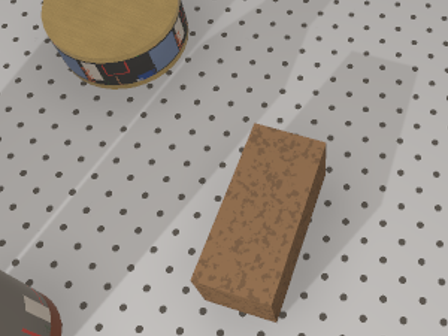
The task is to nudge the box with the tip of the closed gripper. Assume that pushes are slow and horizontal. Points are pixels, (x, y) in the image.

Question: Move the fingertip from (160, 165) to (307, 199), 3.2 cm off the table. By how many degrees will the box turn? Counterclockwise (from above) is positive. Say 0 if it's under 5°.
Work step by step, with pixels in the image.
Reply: In the image, it goes mostly right.
The center of mass is at (265, 221). Projected to the push's height, it's at (263, 214).
The push's line passes above the center of mass.
Pushing right, above the center of mass, turns it clockwise.
Answer: -53
